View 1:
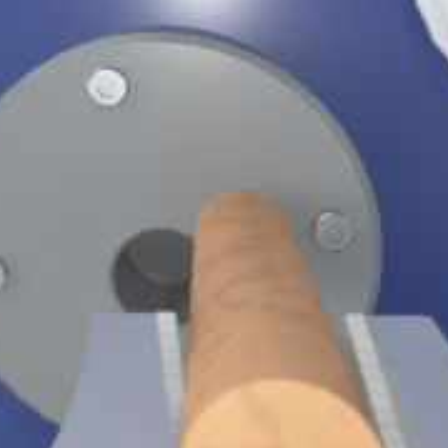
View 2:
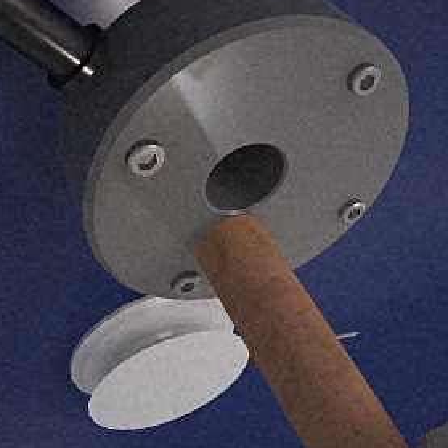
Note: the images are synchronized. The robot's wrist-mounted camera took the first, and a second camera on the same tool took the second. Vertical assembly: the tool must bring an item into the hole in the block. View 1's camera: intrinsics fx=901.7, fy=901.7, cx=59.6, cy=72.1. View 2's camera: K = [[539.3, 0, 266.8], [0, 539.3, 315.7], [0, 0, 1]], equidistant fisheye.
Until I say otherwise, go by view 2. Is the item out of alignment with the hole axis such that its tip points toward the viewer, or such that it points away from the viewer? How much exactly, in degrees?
toward, 2 degrees
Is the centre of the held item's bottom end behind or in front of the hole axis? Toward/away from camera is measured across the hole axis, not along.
behind
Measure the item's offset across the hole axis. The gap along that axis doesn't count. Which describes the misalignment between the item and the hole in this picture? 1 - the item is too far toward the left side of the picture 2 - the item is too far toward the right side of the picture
1
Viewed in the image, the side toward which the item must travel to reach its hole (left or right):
Right
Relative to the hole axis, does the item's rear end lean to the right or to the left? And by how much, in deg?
right, 1 degree
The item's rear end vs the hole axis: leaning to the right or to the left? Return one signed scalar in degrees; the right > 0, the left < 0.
1
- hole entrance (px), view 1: (163, 280)
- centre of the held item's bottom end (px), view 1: (243, 236)
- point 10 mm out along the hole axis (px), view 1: (160, 302)
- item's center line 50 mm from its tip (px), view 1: (261, 346)
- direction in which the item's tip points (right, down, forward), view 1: [0.16, -0.06, 0.99]
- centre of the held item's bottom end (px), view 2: (228, 241)
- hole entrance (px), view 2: (246, 180)
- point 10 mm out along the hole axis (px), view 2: (270, 214)
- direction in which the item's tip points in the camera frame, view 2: [-0.48, -0.77, 0.42]
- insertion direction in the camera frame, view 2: [-0.45, -0.77, 0.46]
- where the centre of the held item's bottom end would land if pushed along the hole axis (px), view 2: (225, 237)
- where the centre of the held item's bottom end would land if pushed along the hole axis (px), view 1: (242, 234)
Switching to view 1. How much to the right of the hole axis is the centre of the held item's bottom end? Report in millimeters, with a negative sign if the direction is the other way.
13
